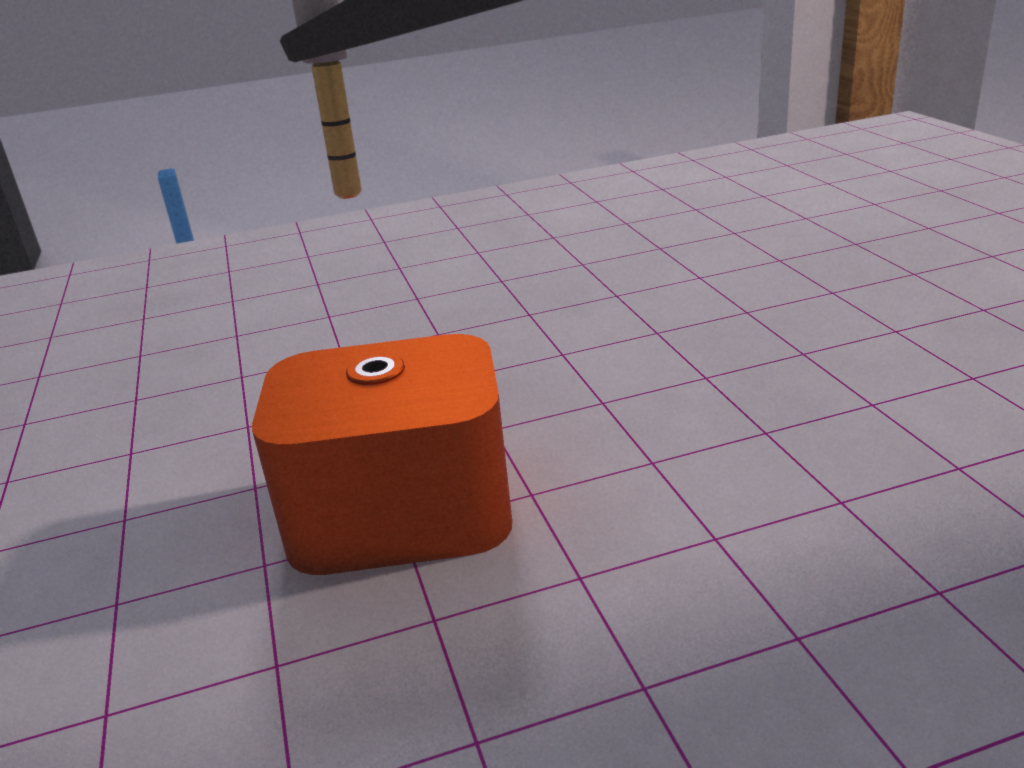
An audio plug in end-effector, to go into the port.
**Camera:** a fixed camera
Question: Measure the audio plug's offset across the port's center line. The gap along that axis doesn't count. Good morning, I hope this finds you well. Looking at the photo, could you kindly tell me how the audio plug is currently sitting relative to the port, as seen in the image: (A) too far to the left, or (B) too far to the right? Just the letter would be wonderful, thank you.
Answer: B

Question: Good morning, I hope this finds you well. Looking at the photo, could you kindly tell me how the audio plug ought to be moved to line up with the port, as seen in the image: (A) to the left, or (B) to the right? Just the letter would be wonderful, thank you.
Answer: A

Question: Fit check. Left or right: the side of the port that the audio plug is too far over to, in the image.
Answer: Right

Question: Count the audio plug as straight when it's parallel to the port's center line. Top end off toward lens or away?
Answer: away
